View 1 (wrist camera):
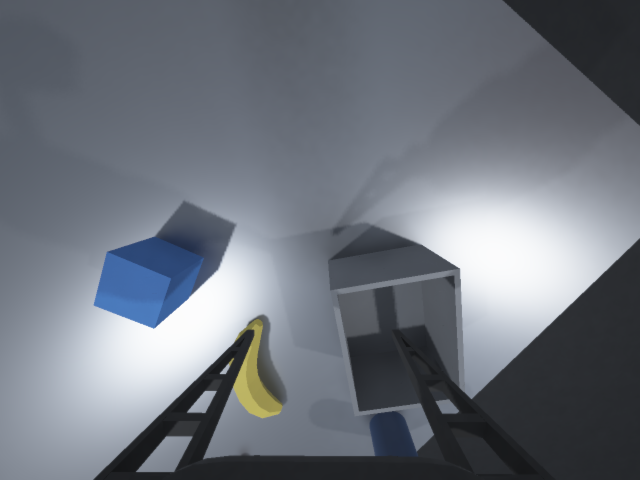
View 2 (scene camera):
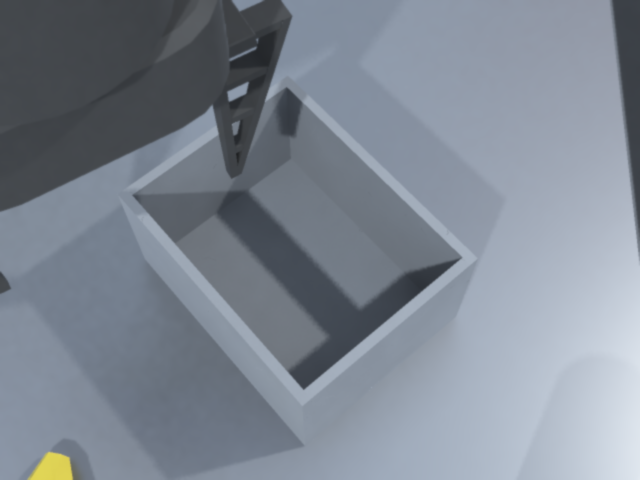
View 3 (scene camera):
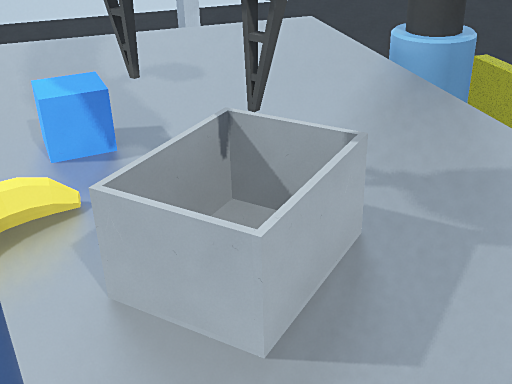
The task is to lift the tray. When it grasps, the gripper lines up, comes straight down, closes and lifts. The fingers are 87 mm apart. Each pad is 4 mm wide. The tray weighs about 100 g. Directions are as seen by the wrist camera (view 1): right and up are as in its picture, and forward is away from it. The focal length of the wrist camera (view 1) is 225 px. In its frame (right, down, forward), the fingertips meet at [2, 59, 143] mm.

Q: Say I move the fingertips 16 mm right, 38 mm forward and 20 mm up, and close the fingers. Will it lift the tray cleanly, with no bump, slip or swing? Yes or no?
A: Yes
